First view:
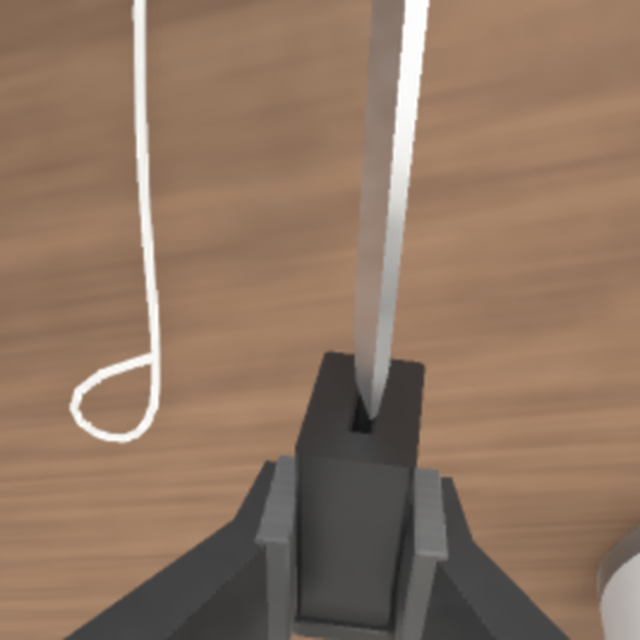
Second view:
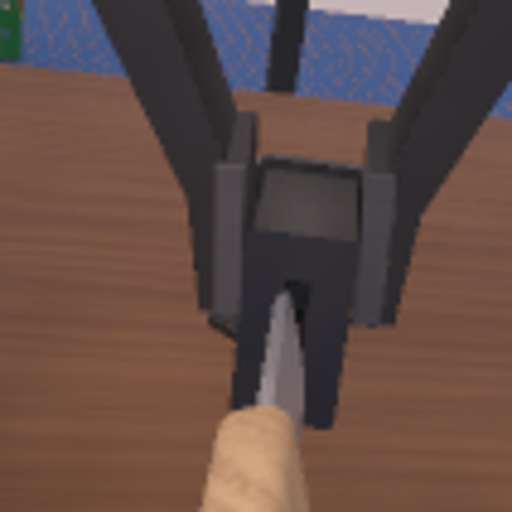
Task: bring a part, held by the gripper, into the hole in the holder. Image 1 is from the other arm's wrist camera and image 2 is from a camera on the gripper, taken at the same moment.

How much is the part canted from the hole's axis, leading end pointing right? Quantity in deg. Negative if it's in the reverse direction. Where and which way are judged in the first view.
0
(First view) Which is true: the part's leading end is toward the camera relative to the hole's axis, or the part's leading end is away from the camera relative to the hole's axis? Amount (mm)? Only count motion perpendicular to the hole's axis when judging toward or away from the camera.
2.0 mm toward
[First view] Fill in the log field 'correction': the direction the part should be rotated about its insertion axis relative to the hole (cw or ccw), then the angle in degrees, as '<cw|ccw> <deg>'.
cw 18
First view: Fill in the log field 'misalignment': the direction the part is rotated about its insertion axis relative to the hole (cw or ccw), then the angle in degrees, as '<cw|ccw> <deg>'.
ccw 18
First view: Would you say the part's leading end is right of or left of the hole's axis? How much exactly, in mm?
0.1 mm left
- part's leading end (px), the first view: (365, 398)
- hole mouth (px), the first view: (366, 403)
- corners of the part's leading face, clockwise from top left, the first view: (355, 381), (362, 380), (376, 417), (369, 417)
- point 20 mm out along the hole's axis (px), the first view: (377, 262)
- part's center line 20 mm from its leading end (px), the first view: (377, 251)
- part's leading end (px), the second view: (293, 325)
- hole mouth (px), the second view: (292, 334)
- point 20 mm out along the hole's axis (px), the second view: (285, 384)
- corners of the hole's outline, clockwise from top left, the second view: (288, 283), (307, 286), (295, 382), (277, 380)
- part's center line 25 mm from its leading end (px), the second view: (284, 390)
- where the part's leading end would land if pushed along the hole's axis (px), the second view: (293, 320)
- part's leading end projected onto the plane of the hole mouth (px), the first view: (364, 410)
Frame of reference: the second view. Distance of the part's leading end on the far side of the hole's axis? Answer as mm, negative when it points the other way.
-2.0
